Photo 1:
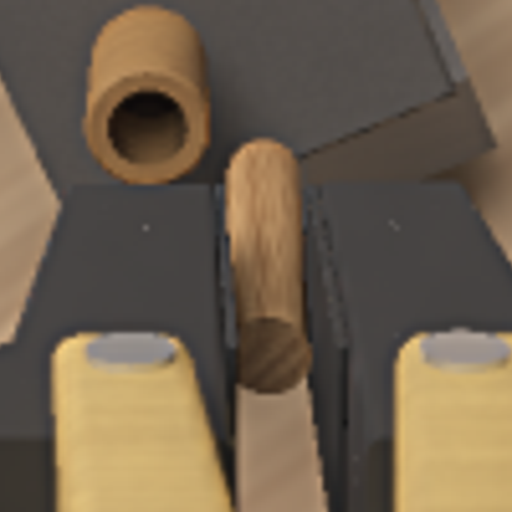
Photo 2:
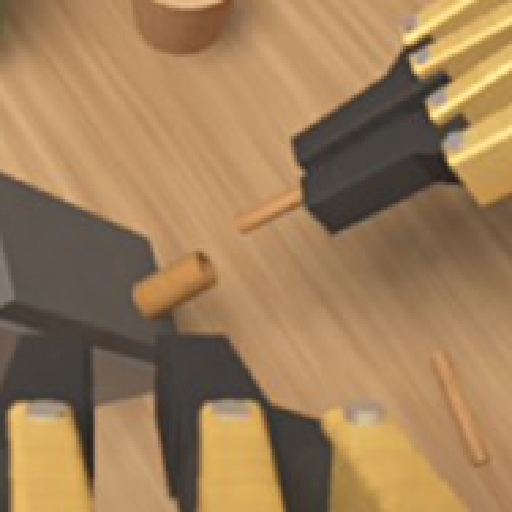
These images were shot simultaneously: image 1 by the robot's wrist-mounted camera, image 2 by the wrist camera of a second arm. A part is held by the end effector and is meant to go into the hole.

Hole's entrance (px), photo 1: (147, 128)
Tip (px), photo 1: (263, 173)
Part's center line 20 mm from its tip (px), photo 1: (266, 277)
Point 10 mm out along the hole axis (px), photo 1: (147, 167)
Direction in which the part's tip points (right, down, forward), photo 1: [0.02, -0.32, 0.95]
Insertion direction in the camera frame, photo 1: [0.00, -0.28, 0.96]
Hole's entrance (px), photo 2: (206, 267)
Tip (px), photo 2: (239, 224)
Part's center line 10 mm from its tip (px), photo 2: (274, 207)
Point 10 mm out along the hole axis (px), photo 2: (240, 248)
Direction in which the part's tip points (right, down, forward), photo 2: [-0.79, 0.40, 0.47]
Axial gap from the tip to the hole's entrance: 10 mm
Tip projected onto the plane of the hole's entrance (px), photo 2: (205, 243)
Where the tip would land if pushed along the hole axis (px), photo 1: (258, 132)
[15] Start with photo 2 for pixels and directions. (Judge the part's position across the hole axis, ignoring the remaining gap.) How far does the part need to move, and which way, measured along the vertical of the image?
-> 5 mm toward the bottom
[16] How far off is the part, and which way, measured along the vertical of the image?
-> 5 mm toward the top
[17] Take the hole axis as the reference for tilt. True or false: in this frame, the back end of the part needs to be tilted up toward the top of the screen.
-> True
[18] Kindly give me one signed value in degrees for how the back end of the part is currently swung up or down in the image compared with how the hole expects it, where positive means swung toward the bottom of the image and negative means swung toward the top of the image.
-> +3°
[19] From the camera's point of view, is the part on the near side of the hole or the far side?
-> The far side.
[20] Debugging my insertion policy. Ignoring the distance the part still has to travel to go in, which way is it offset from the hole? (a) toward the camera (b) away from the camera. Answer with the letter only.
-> b
